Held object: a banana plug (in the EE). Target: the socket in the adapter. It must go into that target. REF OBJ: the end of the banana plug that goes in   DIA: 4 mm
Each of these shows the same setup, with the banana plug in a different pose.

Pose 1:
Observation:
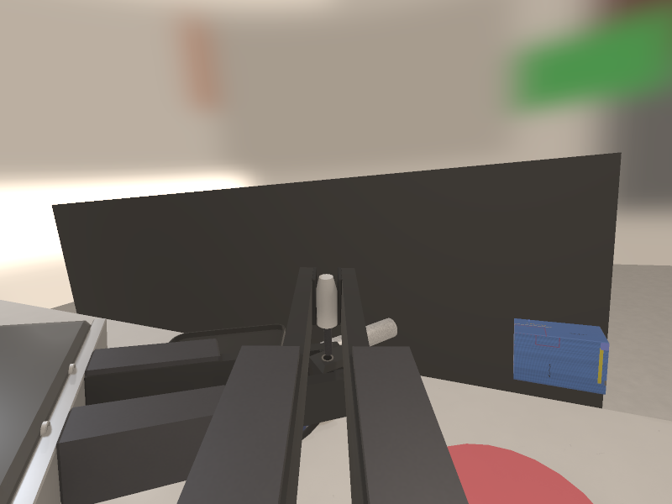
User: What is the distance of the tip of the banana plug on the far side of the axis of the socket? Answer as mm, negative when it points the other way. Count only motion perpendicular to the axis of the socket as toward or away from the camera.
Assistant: -4.0

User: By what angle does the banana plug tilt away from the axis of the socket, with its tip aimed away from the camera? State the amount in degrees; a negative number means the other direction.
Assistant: 0

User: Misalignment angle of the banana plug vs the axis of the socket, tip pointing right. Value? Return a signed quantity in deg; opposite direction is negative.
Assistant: 2

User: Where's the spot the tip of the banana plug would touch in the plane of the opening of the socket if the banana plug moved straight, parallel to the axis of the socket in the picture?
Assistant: [328, 362]

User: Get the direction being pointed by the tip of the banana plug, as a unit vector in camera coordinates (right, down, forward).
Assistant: [0.02, 0.95, 0.32]

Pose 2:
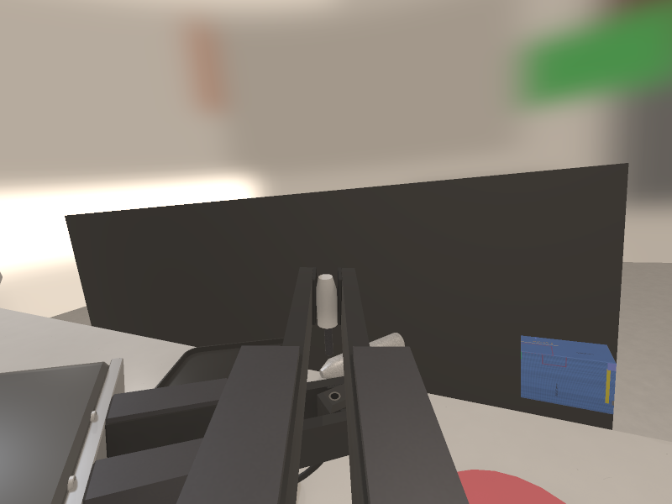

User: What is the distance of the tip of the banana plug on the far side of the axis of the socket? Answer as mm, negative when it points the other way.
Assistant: -2.3

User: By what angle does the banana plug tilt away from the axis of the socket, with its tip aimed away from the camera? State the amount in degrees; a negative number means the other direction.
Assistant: 0

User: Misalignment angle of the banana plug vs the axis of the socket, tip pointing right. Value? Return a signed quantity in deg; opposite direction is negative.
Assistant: 2

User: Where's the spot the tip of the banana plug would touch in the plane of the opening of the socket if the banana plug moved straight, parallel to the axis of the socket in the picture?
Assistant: [330, 399]

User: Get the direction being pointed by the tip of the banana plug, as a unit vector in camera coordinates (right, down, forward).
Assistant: [0.04, 0.94, 0.33]

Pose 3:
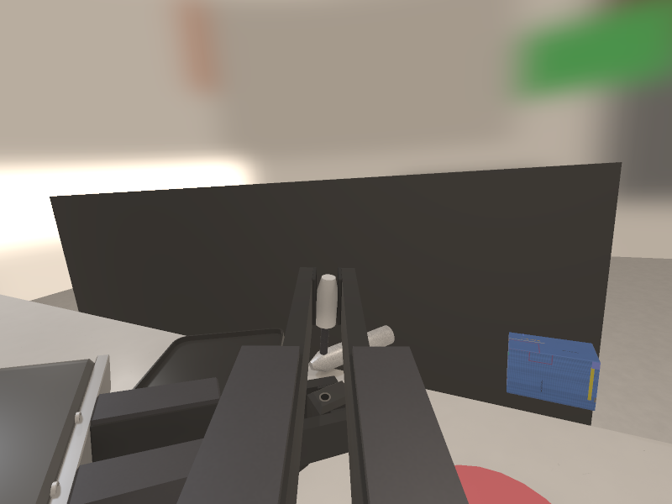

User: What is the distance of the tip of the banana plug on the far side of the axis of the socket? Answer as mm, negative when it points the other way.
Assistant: 0.0

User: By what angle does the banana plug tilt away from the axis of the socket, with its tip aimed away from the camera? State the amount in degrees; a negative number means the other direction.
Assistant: -1

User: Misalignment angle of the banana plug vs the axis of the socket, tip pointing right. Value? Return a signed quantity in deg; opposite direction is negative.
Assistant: -3

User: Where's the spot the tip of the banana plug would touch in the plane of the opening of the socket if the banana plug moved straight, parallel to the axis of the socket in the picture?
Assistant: [322, 397]

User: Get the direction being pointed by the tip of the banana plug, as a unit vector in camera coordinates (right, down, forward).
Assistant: [-0.07, 0.94, 0.34]

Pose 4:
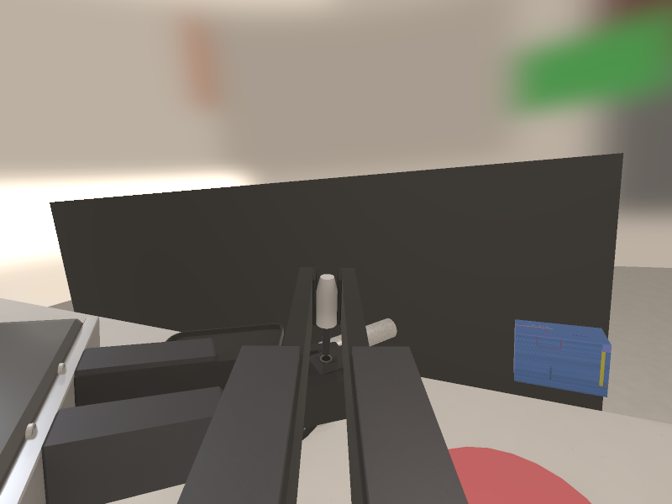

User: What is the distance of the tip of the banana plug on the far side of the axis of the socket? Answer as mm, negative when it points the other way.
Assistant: 0.0

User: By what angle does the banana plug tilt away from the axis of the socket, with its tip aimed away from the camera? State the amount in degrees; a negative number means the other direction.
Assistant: 0

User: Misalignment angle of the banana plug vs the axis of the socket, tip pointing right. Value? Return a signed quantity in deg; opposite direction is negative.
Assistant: 0

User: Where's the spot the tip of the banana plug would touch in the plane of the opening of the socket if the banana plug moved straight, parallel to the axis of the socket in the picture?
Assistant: [326, 358]

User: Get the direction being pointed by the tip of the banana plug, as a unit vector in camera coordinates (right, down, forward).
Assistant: [-0.02, 0.95, 0.32]

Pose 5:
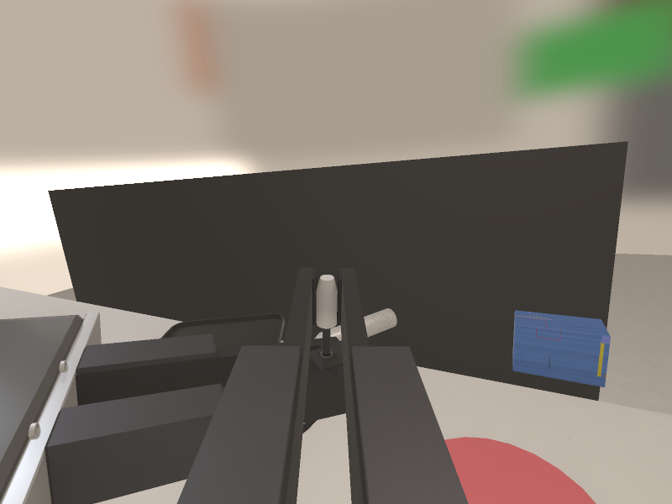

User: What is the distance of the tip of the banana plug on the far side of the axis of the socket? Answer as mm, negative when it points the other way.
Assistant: 0.0

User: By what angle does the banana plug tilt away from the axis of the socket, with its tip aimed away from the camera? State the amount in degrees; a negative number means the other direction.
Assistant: 0

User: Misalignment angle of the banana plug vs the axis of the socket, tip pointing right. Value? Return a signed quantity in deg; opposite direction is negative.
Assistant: 0

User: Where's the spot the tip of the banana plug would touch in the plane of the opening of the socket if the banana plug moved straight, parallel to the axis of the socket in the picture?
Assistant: [326, 353]

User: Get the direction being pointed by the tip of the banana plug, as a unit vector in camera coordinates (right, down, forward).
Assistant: [-0.02, 0.93, 0.36]

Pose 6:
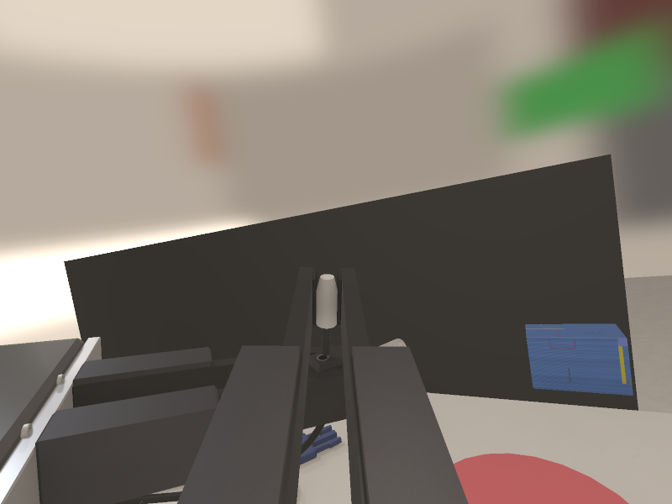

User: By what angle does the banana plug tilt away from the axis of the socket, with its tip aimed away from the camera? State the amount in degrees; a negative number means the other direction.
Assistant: 7

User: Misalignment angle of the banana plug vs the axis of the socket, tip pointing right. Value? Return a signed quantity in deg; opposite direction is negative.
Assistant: -5

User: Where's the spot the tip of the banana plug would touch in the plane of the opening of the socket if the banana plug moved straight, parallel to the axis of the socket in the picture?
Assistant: [326, 357]

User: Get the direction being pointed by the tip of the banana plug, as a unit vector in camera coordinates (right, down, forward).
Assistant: [-0.02, 0.95, 0.32]

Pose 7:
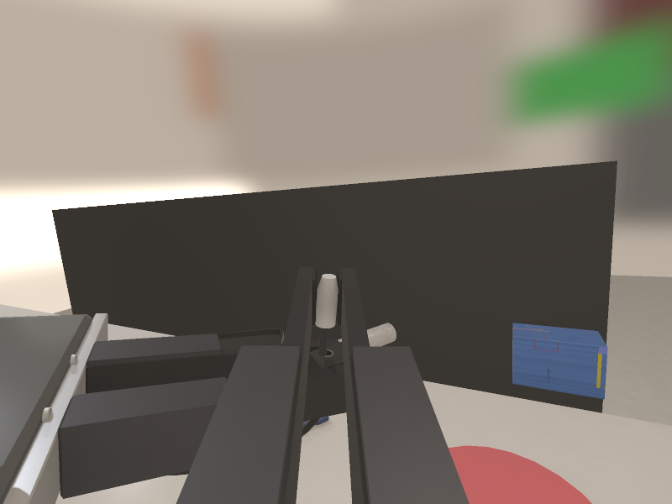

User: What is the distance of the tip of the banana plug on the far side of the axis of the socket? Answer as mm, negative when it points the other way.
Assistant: -6.6

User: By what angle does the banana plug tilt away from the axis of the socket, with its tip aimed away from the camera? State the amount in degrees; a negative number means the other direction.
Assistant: 0

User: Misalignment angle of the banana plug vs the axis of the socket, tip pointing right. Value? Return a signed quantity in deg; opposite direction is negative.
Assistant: -4

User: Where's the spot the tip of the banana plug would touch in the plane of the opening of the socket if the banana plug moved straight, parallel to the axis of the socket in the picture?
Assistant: [322, 360]

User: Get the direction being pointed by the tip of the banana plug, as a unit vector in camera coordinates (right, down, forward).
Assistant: [-0.09, 0.95, 0.29]
